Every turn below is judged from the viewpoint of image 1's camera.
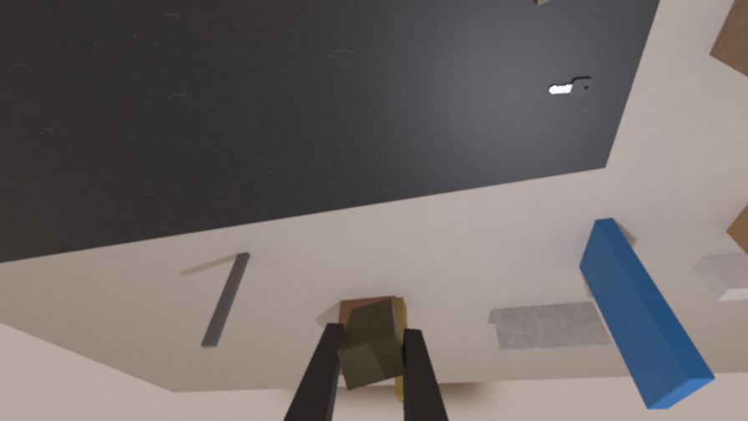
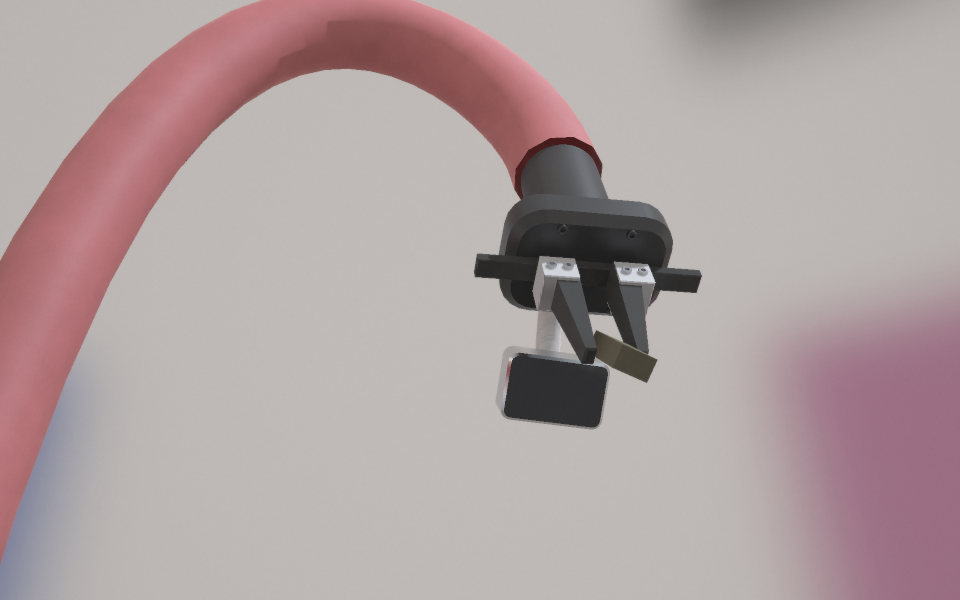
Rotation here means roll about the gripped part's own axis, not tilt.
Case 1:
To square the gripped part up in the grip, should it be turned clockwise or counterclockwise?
Clockwise
